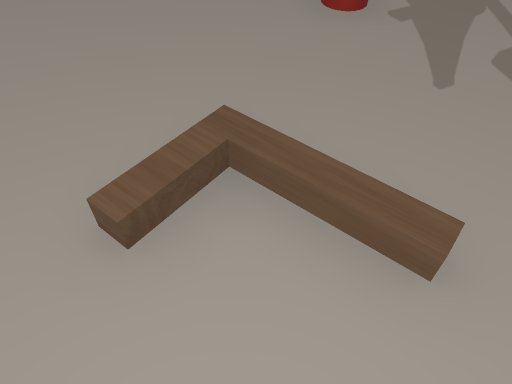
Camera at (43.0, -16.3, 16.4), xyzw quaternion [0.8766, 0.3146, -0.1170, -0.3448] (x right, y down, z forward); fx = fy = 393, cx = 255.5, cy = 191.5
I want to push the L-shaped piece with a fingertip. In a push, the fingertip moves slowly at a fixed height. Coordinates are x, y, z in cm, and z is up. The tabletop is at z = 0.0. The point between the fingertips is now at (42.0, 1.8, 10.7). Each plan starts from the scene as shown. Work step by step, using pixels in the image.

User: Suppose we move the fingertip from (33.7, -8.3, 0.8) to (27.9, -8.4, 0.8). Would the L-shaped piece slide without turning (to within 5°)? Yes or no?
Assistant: Center of mass: (263, 181)
Path: (209, 225) to (132, 173)
Looking along the push, its line passes 3.9 cm left of the center of mass.
Pushing on the left turns it clockwise.
Answer: No

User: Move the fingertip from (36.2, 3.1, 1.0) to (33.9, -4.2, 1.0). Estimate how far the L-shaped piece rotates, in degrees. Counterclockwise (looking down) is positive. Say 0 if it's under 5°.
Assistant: Center of mass: (263, 181)
Path: (365, 132) to (264, 179)
Looking along the push, its line passes 0.2 cm right of the center of mass.
That leaves almost no lever to turn it.
Answer: 0

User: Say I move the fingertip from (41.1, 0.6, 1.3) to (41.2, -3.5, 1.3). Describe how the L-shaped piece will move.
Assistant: Center of mass: (263, 181)
Path: (427, 188) to (394, 237)
Looking along the push, its line passes 7.2 cm left of the center of mass.
Pushing on the left turns it clockwise.
Answer: It slides, and turns clockwise by about 15° (seen from above).

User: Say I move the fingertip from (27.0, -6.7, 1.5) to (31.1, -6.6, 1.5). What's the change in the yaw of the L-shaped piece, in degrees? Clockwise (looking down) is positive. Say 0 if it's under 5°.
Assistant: Center of mass: (263, 181)
Path: (143, 141) to (196, 172)
Looking along the push, its line passes 2.1 cm right of the center of mass.
Pushing on the right turns it counterclockwise.
Answer: -6

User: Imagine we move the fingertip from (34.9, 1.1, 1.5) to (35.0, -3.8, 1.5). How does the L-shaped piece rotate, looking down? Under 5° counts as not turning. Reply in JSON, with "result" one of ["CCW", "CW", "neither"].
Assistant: Center of mass: (263, 181)
Path: (332, 132) to (284, 178)
Looking along the push, its line passes 1.0 cm left of the center of mass.
Pushing on the left turns it clockwise.
Answer: {"result": "CW"}

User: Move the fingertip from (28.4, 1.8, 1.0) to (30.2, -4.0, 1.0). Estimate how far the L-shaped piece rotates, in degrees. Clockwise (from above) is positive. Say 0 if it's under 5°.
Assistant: Center of mass: (263, 181)
Path: (255, 95) to (217, 148)
Looking along the push, its line passes 3.5 cm right of the center of mass.
Pushing on the right turns it counterclockwise.
Answer: -17
